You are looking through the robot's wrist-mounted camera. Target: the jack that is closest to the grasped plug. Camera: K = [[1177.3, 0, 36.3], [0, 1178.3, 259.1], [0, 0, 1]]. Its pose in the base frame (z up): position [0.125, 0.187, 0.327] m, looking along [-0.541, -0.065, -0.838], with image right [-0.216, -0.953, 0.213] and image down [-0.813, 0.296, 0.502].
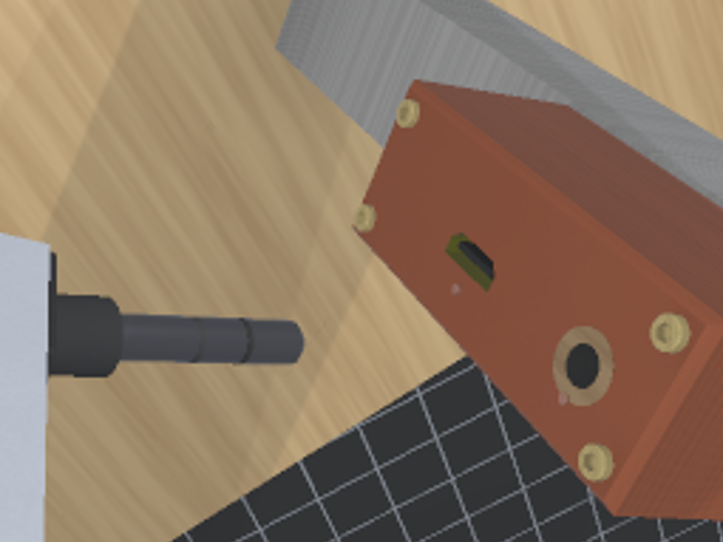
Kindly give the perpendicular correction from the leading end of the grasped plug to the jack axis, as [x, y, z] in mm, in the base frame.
[0.0, 0.0, -0.6]
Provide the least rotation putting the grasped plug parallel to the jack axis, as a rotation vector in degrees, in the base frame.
[-5, 3, 1]
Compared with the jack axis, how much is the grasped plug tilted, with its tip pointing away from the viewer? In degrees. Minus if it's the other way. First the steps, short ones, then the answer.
Tip at (294, 342)
30 mm back along its center line: (104, 336)
If it were straight, that would be at (96, 325)
The difference has a component of 7.8 px toward the viewer
At about 2.69 px/mm, that's 7.8 / 2.69 = 2.9 mm
Its back end leans asin(2.9 / 30) = 6° that way, so its tip points away from the viewer
Final answer: 6
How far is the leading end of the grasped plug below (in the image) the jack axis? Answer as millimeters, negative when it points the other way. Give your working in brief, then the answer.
Tip at (294, 342), jack at (582, 365)
Gap along the axis ≈ 50.6 mm
Pushed straight in, it lands at (584, 368)
Its miss has a component of 2.3 px toward the bottom of the picture
Scale that way ≈ 6.49 px/mm
Offset = 2.3 / 6.49 = 0.4 mm
Final answer: 0.4
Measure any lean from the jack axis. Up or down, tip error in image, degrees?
Up 3°
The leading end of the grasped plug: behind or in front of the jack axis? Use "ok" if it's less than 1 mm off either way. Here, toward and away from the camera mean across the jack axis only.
ok
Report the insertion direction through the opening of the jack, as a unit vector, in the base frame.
[-0.45, -0.89, 0.00]
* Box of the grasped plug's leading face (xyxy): [285, 327, 304, 358]
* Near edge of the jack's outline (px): (599, 367)
